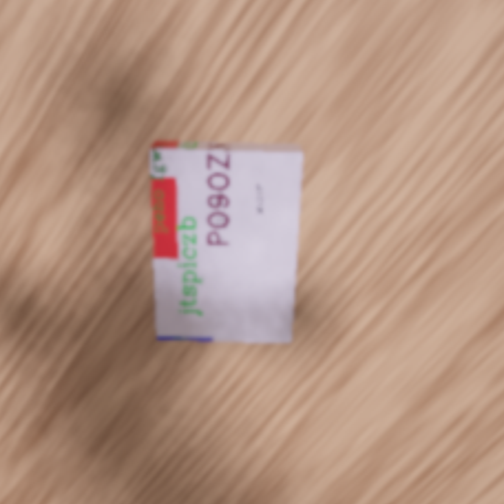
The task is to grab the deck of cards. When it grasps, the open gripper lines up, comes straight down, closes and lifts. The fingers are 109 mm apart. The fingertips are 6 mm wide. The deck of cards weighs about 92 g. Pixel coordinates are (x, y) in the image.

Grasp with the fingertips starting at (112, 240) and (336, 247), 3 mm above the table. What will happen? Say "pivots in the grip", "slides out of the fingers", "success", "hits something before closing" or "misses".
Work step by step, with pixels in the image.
Way in: clear.
The fingers overlap it by 15 mm from their tips.
Width at the pads: 65 mm
Once gripped, the pads press on it head-on.
Weight: about 92 g
Center of mass: (225, 245), 2 mm horizontally from the middle of where it's gripped
The pads can hold that.
Answer: success
